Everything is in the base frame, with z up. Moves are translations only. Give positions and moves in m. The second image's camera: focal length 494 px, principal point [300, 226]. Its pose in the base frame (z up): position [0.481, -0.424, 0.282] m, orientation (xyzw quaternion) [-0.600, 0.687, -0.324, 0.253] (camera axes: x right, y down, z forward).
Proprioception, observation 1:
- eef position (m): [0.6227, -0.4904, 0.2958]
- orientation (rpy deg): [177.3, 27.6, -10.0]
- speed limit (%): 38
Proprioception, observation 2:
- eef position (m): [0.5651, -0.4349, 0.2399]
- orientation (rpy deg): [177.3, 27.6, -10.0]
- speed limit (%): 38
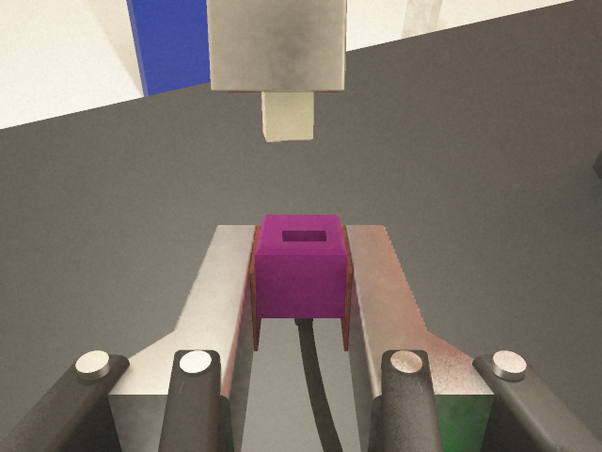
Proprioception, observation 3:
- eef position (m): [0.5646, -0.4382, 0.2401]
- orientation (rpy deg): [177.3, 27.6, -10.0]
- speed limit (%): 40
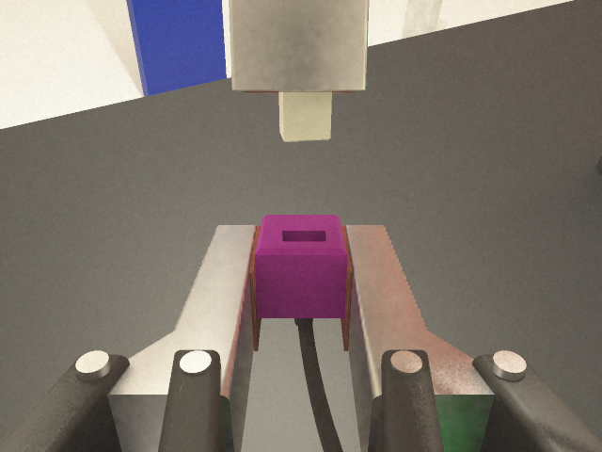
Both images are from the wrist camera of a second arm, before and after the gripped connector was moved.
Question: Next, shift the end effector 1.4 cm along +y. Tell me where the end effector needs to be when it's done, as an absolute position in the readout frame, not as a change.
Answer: [0.5646, -0.4242, 0.2401]
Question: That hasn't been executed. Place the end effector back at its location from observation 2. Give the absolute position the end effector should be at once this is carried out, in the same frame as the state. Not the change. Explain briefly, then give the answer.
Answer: Now at [0.5646, -0.4382, 0.2401]
Move by [0.0005, 0.0033, -0.0002]
x: 0.5646 + 0.0005 = 0.5651
y: -0.4382 + 0.0033 = -0.4349
z: 0.2401 - 0.0002 = 0.2399
So: [0.5651, -0.4349, 0.2399]
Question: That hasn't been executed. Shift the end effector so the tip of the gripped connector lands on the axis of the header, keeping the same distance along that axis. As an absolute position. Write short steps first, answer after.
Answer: Now at [0.5646, -0.4382, 0.2401]
Move by [0.0040, -0.0006, -0.0015]
x: 0.5646 + 0.0040 = 0.5686
y: -0.4382 - 0.0006 = -0.4388
z: 0.2401 - 0.0015 = 0.2386
So: [0.5686, -0.4388, 0.2386]
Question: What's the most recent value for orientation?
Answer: [177.3, 27.6, -10.0]
